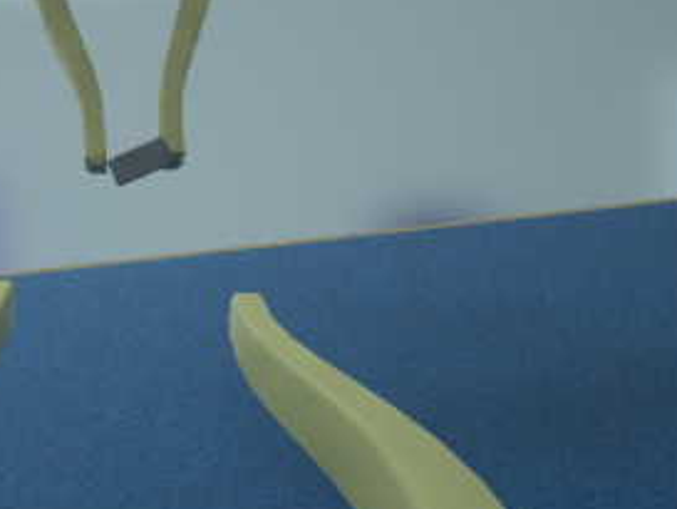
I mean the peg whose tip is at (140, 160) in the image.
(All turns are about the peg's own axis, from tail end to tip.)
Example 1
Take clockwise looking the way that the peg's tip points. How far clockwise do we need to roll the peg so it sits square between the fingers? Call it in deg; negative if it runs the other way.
-19.7

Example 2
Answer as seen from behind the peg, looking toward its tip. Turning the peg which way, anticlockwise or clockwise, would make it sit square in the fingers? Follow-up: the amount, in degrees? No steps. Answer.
19.7° anticlockwise

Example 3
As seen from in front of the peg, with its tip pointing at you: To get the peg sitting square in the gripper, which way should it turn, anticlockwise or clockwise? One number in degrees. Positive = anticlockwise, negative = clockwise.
-19.7

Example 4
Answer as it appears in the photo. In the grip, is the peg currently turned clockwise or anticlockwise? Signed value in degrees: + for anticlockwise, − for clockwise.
19.7
